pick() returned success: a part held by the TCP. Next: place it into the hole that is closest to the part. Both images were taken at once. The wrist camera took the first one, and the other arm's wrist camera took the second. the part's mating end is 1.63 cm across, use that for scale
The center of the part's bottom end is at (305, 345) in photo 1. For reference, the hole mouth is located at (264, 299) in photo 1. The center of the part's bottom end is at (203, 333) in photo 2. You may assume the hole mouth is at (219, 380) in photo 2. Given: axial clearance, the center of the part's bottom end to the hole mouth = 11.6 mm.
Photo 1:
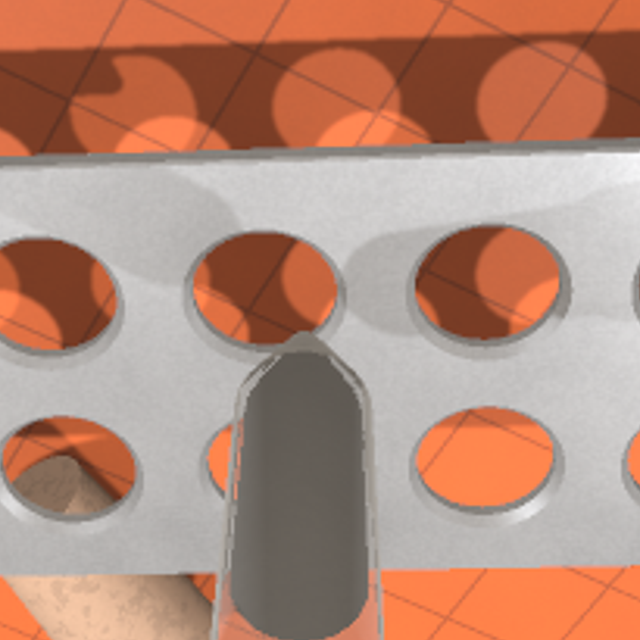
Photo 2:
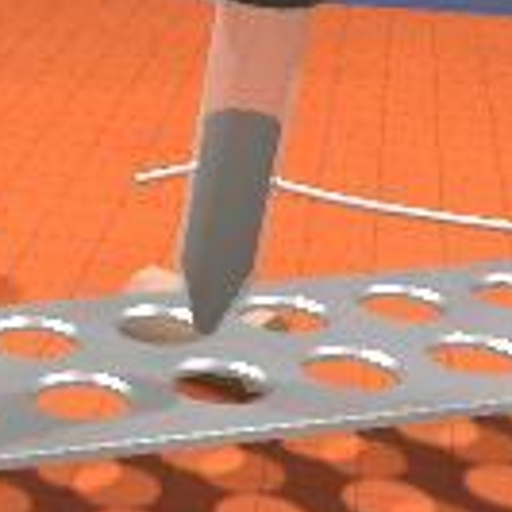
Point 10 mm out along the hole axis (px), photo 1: (261, 345)
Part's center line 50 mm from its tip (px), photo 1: (297, 627)
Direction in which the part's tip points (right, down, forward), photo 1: [0.03, -0.31, 0.95]
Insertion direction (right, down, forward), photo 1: [0.02, -0.41, 0.91]
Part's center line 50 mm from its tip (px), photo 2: (249, 92)
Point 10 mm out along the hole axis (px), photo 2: (225, 336)
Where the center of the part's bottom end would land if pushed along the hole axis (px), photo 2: (196, 385)
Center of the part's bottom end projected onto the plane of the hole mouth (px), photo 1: (305, 290)
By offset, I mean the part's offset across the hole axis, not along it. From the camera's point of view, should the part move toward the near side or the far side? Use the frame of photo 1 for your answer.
Toward the far side.
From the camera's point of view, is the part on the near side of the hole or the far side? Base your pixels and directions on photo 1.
The near side.
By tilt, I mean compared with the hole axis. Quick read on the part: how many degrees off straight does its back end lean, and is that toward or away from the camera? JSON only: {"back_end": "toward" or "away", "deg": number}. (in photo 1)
{"back_end": "toward", "deg": 6}
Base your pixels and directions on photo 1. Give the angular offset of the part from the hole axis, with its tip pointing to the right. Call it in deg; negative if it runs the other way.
0
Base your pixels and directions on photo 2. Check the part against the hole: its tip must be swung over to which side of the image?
Right
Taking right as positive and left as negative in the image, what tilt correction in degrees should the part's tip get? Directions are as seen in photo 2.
3°
